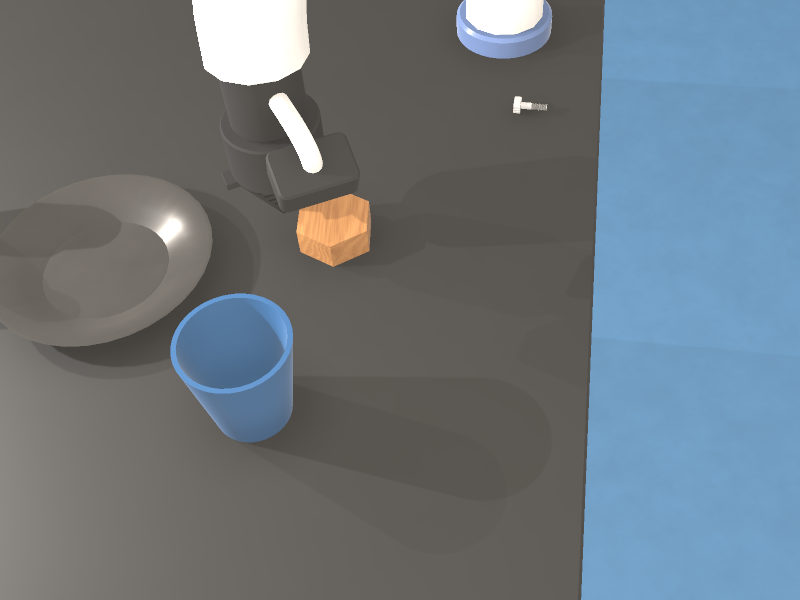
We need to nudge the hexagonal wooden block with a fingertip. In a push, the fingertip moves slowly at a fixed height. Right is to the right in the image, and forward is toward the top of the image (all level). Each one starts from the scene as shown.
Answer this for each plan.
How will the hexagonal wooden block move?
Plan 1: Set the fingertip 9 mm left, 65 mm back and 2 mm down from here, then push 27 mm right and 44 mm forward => It slides, and turns clockwise by about 20° (seen from above).
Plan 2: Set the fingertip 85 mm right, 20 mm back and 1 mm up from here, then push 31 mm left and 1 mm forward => It slides along with almost no turn.
